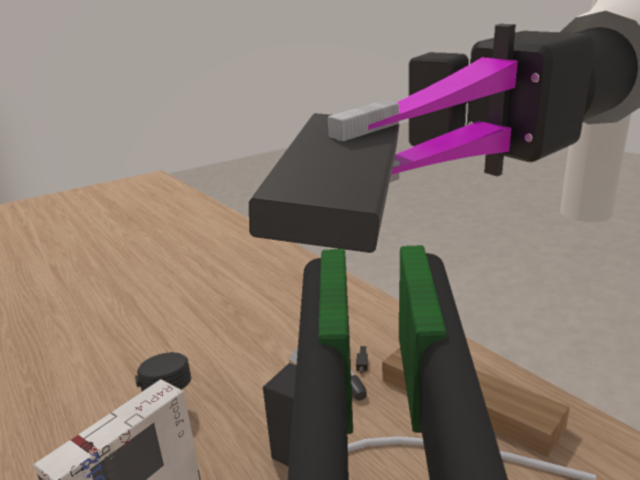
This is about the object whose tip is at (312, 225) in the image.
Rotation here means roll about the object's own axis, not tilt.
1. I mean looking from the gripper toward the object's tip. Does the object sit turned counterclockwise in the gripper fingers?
yes
